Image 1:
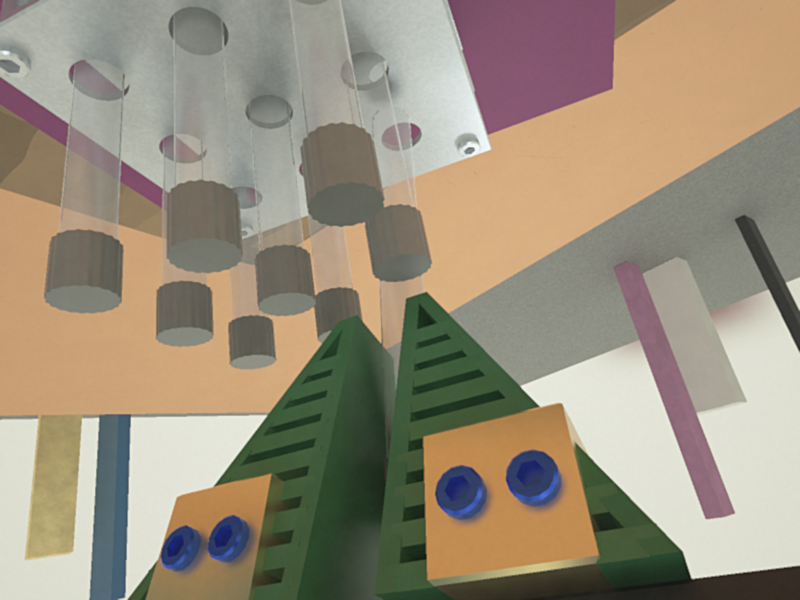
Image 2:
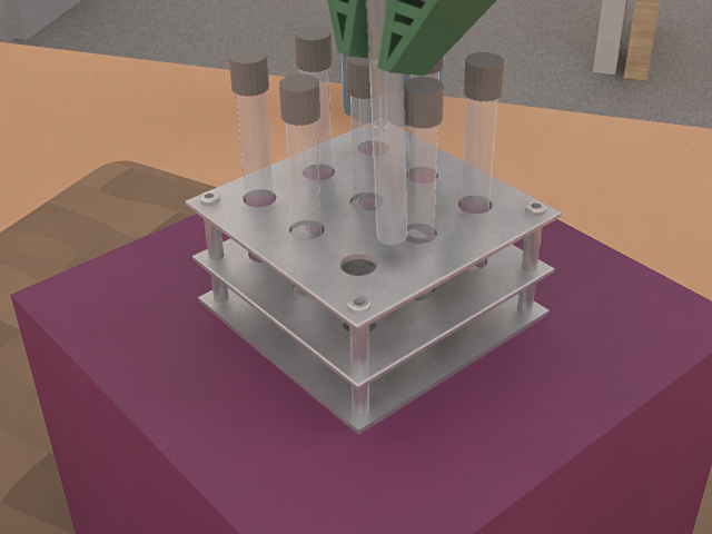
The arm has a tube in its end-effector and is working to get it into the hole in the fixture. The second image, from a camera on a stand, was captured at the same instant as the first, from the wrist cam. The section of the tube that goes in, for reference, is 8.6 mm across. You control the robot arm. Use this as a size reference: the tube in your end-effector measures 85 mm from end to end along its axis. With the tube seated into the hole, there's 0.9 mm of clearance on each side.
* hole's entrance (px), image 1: (401, 137)
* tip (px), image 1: (390, 118)
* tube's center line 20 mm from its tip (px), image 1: (395, 192)
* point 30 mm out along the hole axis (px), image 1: (423, 240)
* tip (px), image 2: (392, 238)
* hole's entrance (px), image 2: (358, 264)
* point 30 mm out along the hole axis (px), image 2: (357, 171)
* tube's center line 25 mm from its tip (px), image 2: (389, 156)
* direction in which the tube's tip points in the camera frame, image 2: [0.05, 0.86, 0.50]
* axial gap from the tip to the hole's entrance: 4.0 mm
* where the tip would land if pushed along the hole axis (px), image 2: (392, 249)
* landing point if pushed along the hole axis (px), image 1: (387, 105)
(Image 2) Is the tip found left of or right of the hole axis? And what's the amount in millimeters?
9.5 mm right
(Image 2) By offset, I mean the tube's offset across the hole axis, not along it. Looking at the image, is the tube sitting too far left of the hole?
No
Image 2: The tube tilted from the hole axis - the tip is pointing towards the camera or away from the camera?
towards
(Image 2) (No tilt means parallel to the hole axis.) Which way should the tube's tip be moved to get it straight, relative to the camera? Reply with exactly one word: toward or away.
away
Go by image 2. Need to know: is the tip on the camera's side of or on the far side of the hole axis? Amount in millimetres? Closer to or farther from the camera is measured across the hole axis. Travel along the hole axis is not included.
7.2 mm to the far side
